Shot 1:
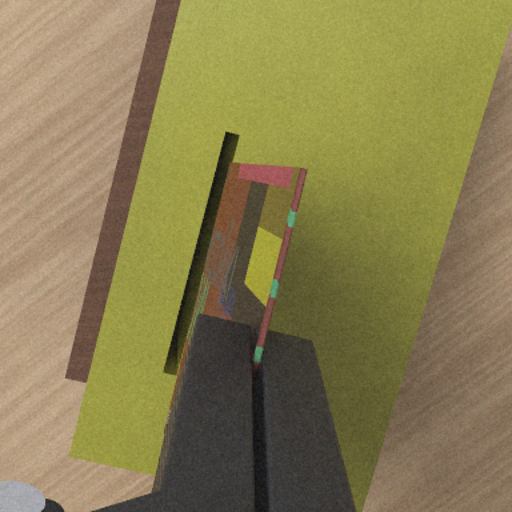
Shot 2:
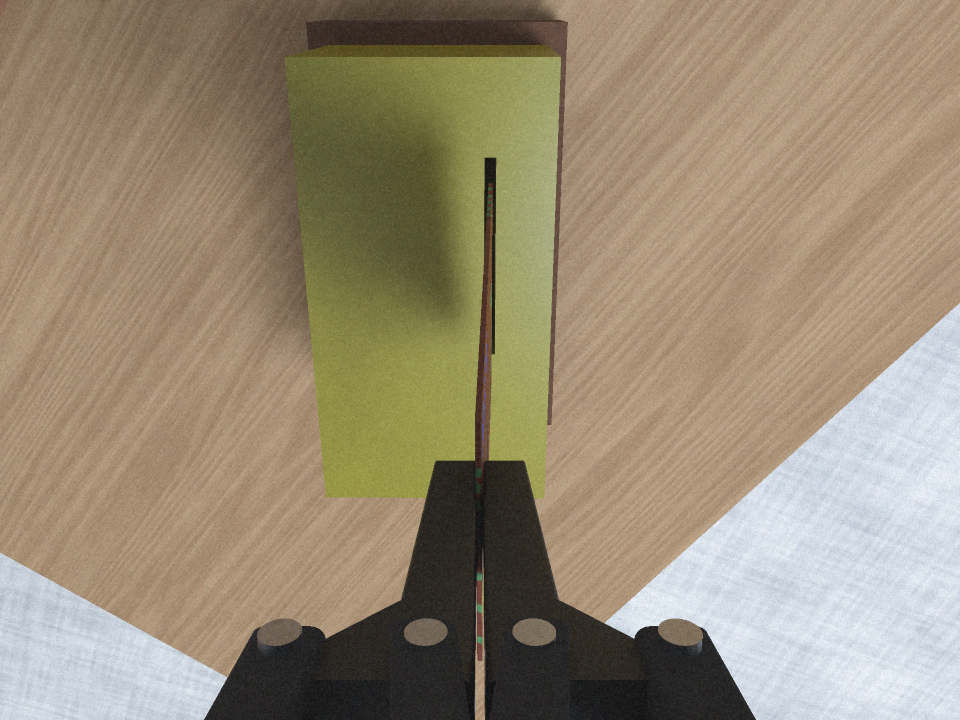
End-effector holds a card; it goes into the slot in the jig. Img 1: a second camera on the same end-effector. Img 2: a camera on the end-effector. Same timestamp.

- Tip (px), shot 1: (199, 296)
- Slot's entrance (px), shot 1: (200, 256)
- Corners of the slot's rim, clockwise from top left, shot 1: (225, 131), (239, 135), (176, 375), (162, 372)
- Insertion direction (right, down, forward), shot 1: [-0.04, -0.20, 0.98]
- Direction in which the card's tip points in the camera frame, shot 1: [-0.10, -0.03, 0.99]
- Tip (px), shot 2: (490, 287)
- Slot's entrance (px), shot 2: (489, 261)
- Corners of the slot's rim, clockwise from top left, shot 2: (484, 157), (496, 157), (494, 354), (484, 354)
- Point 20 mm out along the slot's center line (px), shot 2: (489, 284)
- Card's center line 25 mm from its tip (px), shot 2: (487, 343)
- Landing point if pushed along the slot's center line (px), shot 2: (490, 256)
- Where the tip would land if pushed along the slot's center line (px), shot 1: (198, 261)
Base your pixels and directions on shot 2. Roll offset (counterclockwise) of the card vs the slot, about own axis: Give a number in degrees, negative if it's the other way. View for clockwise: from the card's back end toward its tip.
0.0
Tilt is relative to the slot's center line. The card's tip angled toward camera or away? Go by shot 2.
toward
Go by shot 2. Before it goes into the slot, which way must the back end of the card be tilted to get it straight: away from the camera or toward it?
The back end must be tilted 10.3° toward the camera.
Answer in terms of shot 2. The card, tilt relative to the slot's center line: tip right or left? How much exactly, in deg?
1.1° right
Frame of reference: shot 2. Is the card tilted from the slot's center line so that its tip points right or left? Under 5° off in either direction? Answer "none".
none
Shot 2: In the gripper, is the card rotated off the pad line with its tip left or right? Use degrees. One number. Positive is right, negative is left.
1.8
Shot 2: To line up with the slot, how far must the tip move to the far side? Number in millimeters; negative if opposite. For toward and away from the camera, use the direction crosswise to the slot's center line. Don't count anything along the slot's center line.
1
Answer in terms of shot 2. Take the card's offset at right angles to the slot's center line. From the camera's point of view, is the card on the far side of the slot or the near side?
The near side
